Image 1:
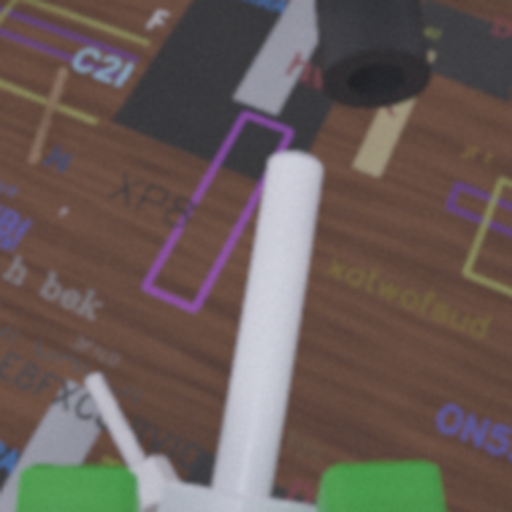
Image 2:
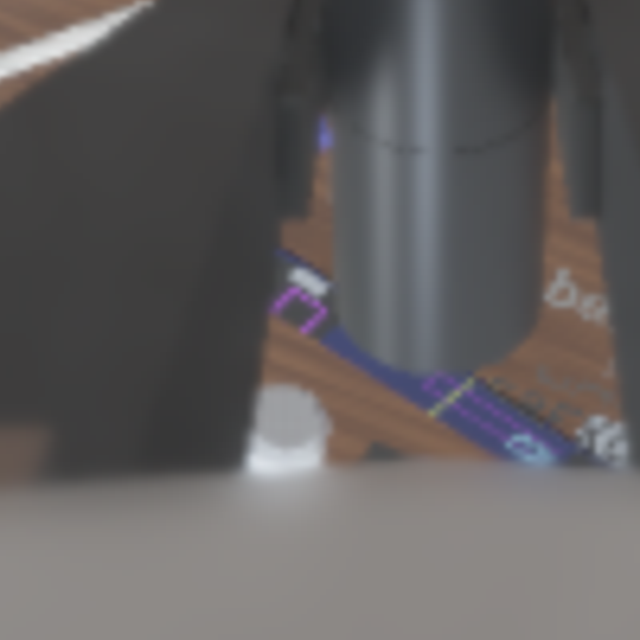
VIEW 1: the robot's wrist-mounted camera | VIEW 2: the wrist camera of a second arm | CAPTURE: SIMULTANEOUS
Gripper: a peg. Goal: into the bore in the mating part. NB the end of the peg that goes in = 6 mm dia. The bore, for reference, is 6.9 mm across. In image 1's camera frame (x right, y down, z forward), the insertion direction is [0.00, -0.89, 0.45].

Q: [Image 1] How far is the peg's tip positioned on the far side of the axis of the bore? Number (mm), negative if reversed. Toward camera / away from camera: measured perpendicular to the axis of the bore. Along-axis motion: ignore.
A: -2.5
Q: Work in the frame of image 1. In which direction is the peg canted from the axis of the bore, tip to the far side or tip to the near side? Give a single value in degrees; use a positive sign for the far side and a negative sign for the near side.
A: -7
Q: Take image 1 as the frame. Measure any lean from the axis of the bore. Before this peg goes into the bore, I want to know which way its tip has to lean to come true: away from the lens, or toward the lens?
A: Away from the lens
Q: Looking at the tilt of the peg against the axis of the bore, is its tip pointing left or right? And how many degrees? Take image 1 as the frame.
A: Right, 12°
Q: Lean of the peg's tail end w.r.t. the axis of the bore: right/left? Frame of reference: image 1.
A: Left
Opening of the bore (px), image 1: [376, 80]
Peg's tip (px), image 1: [296, 159]
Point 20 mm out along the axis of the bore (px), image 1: [392, 236]
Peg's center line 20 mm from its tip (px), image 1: [268, 336]
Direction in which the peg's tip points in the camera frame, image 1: [0.18, -0.94, 0.30]
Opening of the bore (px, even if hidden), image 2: [439, 293]
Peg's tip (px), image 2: [285, 418]
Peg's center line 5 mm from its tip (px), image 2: [275, 457]
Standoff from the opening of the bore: 10.9 mm
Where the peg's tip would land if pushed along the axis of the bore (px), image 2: [278, 302]
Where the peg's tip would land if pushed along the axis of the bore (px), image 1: [291, 75]
